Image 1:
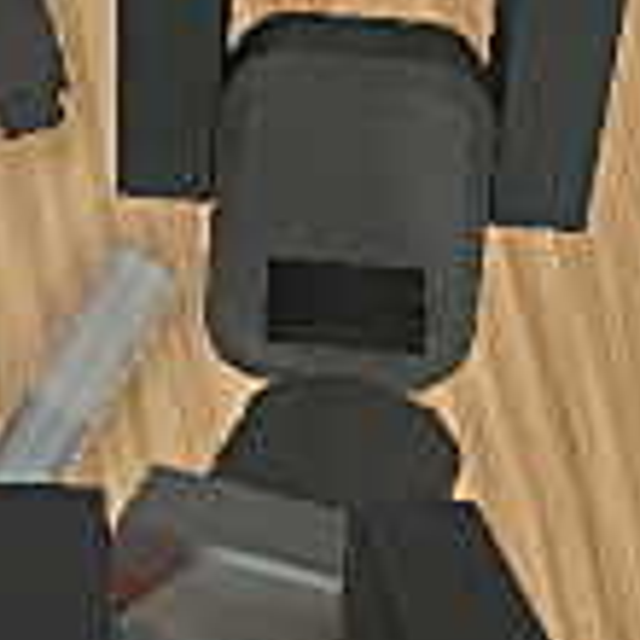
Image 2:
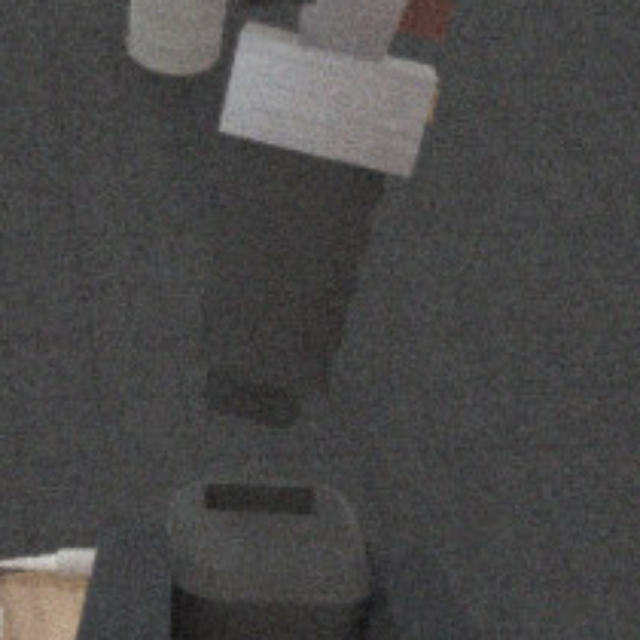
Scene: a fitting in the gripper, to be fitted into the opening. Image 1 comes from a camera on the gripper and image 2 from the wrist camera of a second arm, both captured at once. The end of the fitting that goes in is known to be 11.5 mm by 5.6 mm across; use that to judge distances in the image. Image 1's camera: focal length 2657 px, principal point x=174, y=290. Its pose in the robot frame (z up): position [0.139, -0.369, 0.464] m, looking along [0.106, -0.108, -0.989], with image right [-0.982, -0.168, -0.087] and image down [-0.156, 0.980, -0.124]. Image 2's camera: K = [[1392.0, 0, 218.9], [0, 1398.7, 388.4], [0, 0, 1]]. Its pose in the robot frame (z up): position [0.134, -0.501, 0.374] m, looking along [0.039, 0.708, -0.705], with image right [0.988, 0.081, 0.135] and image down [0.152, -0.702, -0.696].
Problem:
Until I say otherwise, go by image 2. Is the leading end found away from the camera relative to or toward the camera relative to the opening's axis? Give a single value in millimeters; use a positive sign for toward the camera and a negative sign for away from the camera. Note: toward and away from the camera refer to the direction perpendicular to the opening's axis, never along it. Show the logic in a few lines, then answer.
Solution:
Image 2: leading end at x=248, y=412, opening at x=261, y=498
Image 1: leading end at x=362, y=417, opening at x=346, y=306
Let g be the gap along the axis, d the offset away from image 2's camera, and s the offset to the right in image 2
s ≈ -2.4 mm
In image 2 it looks 10.0 mm out along the axis: 0.9 g + 0.43 d = 10.0
In image 1 it looks 8.8 mm out along the axis: 0.3 g + 0.94 d - 0.17 s = 8.8
Solving: g = 8.1 mm, d = 6.3 mm
Answer: -6.3
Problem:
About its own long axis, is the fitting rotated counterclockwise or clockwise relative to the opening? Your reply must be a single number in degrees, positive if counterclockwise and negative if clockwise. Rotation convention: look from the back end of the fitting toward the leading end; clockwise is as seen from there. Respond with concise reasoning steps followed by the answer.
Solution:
Across its leading end, its midline runs from x=209, y=402 to x=288, y=422
Matched to the opening, that would run from x=209, y=404 to x=288, y=420
So it's rolled about 8° clockwise
Answer: -8
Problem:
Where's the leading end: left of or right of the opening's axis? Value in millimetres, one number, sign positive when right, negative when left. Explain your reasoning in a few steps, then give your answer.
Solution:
Leading end at x=248, y=412, opening at x=261, y=498
Gap along the axis ≈ 8.1 mm
Pushed straight in, it lands at x=243, y=474
Its miss has a component of 19.8 px left
Scale that way ≈ 8.36 px/mm
Offset = 19.8 / 8.36 = 2.4 mm
Answer: -2.4
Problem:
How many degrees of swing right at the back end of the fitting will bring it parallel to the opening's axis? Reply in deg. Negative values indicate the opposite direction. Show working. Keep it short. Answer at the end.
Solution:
Leading end at x=248, y=412
30 mm back along its center line: x=309, y=169
If it were straight, that would be at x=269, y=163
The difference has a component of 40.2 px right
At about 8.93 px/mm, that's 40.2 / 8.93 = 4.5 mm
Its back end leans asin(4.5 / 30) = 9° that way, so its leading end points left
Answer: -9
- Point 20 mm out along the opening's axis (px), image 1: x=346, y=388
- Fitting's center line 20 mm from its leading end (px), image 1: x=321, y=506
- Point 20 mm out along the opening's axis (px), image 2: x=275, y=337
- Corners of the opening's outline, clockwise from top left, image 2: x=204, y=482, x=313, y=488, x=319, y=515, x=206, y=509
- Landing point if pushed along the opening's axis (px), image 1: x=361, y=383
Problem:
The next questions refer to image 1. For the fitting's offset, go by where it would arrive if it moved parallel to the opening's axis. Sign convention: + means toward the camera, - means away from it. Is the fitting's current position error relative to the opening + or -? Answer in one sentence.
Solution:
The error is -.
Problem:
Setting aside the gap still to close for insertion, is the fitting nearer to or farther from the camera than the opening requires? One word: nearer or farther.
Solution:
farther
